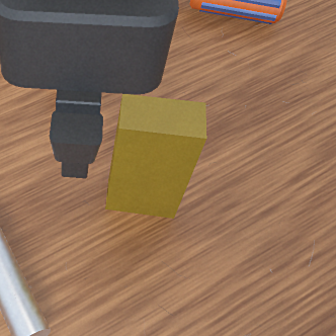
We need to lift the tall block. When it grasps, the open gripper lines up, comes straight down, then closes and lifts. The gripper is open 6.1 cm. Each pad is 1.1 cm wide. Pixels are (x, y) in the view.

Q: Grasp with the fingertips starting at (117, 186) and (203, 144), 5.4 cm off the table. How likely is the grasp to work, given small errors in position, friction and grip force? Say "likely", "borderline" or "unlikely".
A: borderline
